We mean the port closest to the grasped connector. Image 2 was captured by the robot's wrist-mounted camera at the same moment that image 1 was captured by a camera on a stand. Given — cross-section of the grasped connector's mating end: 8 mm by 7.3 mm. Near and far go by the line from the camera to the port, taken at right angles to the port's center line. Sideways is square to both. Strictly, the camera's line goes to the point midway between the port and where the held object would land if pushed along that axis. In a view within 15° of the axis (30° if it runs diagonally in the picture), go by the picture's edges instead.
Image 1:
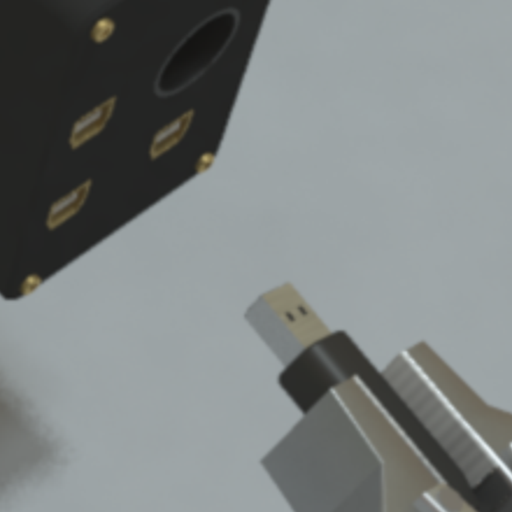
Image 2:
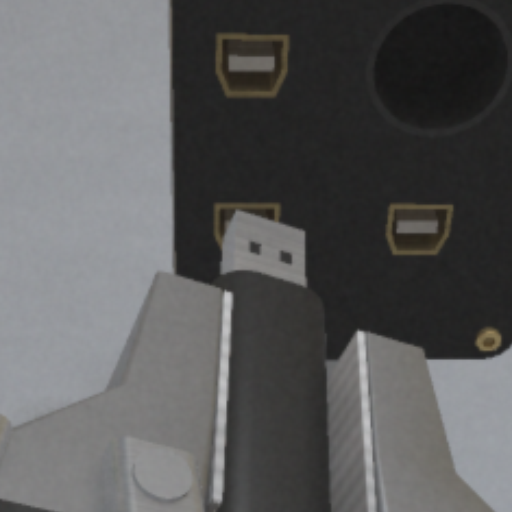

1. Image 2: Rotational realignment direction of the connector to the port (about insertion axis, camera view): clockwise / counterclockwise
counterclockwise
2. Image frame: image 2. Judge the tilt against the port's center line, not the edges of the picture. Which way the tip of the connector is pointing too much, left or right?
It points too much to the right.
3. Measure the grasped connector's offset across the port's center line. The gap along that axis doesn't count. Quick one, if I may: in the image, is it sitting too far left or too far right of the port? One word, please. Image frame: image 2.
left
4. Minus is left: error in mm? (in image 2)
-1.4 mm
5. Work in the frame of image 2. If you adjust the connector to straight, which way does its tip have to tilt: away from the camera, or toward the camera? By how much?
Away from the camera, 7 degrees
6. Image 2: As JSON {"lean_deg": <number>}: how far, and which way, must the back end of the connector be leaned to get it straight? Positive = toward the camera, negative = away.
{"lean_deg": 7}
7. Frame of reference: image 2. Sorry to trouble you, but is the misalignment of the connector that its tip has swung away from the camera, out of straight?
No
